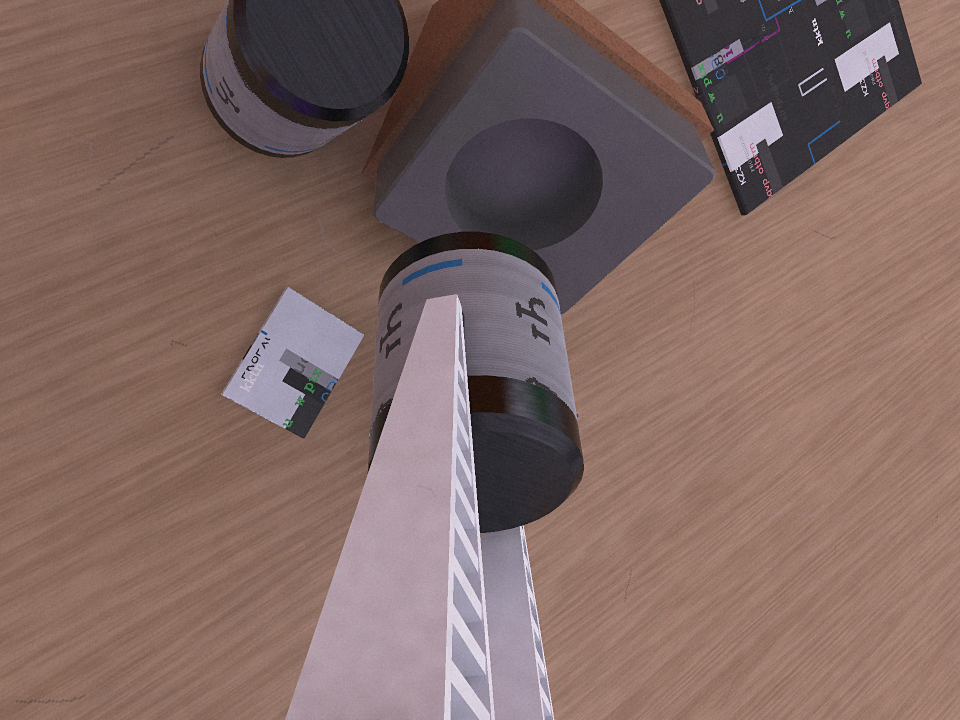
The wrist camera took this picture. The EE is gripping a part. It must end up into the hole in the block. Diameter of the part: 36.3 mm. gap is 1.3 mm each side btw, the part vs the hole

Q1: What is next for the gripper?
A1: Shift the part 15 mm right and 5 mm to the far side. Then push it straight in.

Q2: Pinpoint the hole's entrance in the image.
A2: (523, 190)

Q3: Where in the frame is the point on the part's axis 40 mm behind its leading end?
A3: (475, 457)

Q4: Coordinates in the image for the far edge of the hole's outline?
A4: (526, 251)

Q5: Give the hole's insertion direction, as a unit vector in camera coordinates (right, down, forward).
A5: [-0.04, -0.75, 0.67]

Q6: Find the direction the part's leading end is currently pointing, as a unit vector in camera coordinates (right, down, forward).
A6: [-0.04, -0.76, 0.65]

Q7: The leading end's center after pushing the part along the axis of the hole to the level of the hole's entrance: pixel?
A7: (463, 180)

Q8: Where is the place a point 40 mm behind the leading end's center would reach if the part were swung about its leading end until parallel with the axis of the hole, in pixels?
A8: (474, 454)
